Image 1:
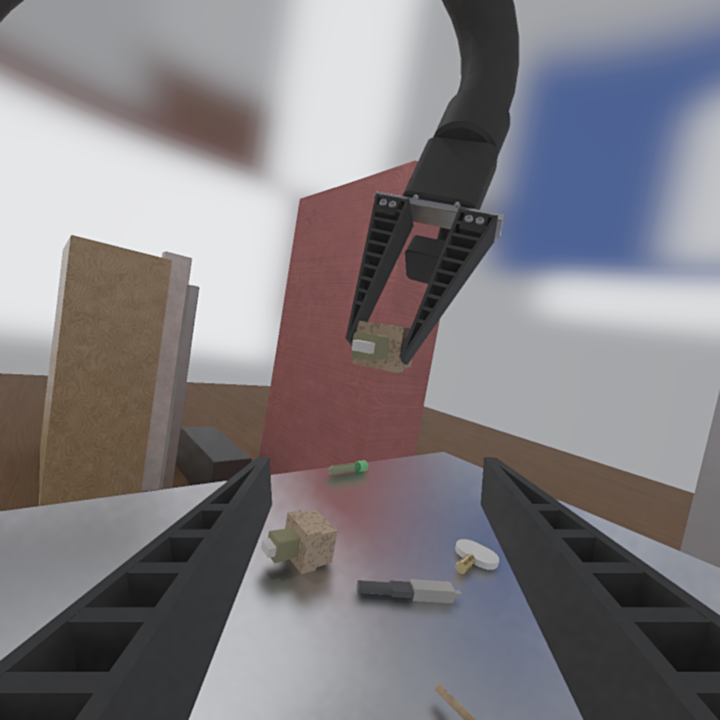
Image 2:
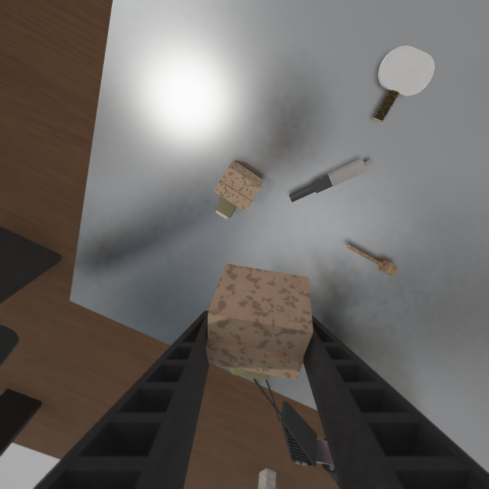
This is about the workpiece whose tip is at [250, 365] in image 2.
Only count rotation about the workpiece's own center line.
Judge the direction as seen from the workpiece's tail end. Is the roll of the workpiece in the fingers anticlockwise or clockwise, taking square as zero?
Clockwise
